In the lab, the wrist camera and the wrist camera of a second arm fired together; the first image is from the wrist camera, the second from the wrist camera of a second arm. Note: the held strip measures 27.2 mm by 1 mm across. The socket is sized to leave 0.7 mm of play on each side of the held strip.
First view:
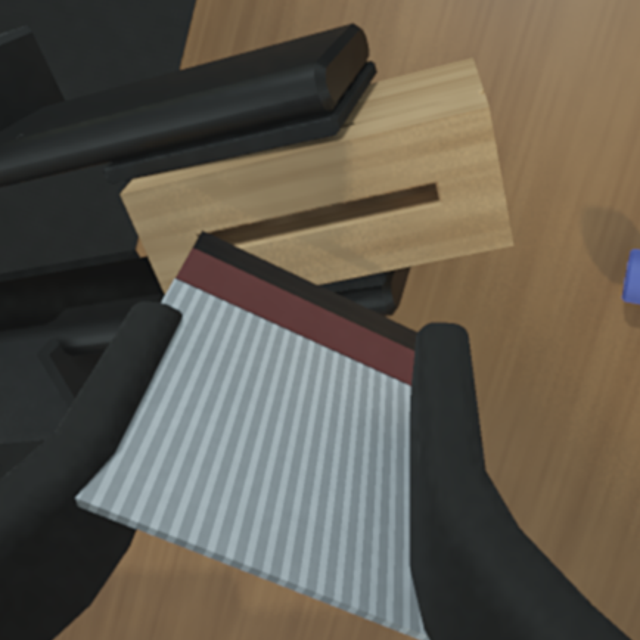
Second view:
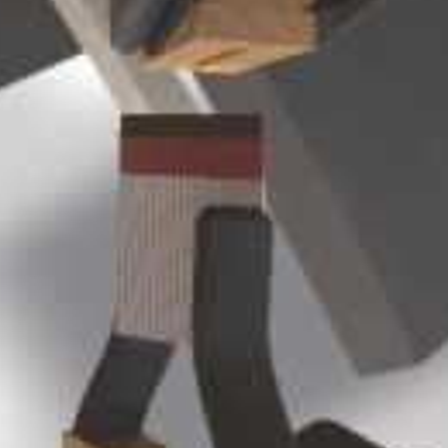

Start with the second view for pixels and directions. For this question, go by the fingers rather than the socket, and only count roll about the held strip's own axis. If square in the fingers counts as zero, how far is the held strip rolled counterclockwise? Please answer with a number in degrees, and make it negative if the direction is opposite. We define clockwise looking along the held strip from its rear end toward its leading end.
-25
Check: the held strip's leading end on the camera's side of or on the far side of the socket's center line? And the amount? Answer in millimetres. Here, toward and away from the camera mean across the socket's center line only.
1.2 mm to the camera's side
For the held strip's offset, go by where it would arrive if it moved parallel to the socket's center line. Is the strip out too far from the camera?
No
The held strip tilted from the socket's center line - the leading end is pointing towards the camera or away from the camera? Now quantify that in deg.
0°
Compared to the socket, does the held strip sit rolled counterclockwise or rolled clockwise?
Clockwise
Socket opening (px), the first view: (316, 219)
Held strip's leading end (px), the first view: (316, 288)
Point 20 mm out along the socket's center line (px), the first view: (292, 311)
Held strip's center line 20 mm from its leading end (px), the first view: (290, 408)
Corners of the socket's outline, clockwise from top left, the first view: (198, 235), (435, 183), (440, 203), (206, 253)
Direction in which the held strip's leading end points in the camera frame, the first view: [0.07, -0.50, 0.86]
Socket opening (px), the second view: (216, 58)
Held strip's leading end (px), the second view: (190, 113)
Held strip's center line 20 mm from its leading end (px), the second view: (186, 241)
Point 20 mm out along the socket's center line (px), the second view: (213, 185)
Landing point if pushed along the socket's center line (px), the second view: (191, 56)
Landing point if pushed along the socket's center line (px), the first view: (324, 250)
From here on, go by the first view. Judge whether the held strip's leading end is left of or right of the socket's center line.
Right
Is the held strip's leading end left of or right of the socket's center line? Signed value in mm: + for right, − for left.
1.8
